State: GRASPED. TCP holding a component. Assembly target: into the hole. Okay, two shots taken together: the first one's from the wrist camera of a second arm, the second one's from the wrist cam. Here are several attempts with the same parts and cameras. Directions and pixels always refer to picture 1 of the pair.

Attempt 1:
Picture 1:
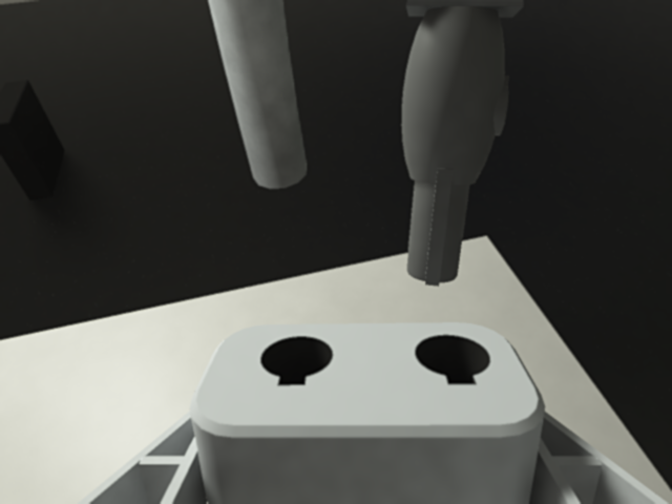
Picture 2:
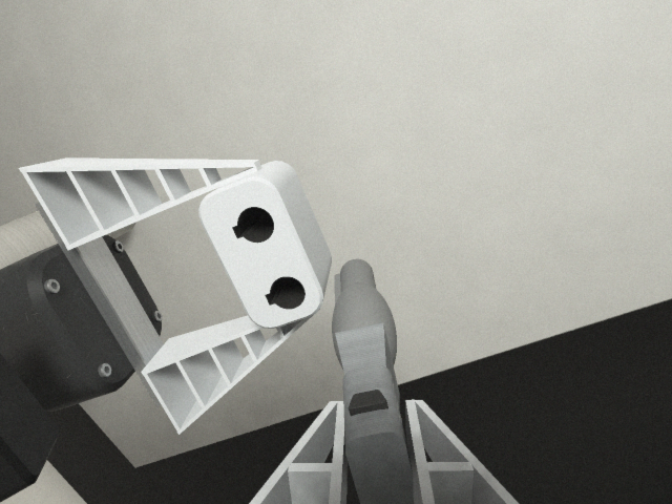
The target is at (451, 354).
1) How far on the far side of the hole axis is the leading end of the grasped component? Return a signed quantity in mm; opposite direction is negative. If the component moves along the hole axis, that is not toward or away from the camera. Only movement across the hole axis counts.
+24.0

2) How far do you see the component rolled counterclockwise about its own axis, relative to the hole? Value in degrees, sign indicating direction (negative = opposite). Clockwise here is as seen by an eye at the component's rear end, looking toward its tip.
-9

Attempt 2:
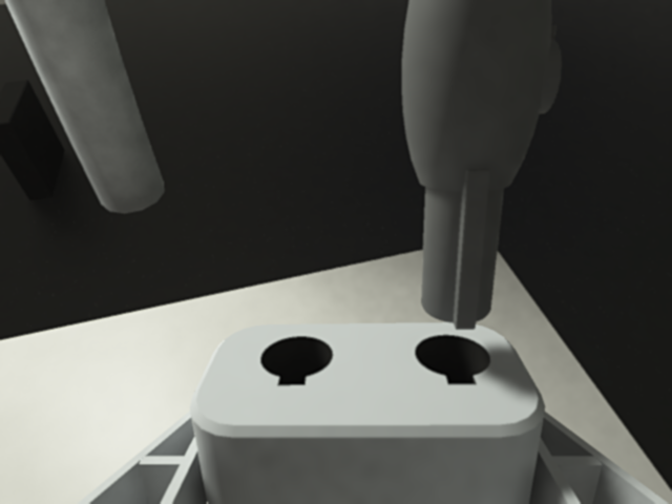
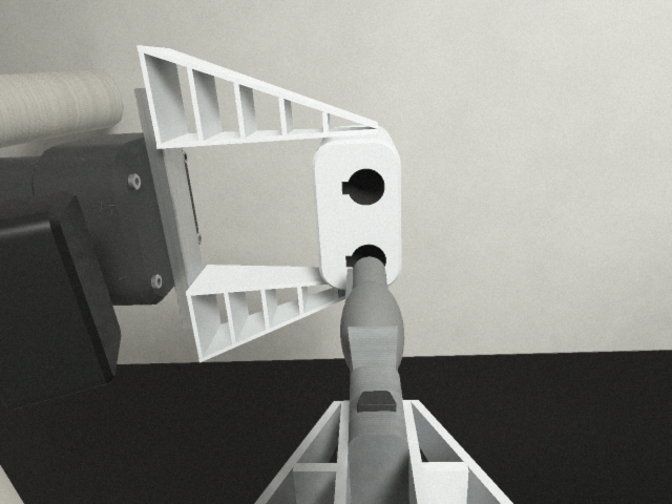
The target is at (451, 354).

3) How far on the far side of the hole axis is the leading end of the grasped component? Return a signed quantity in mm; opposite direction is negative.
0.0

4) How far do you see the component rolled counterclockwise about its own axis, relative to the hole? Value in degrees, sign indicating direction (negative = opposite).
0
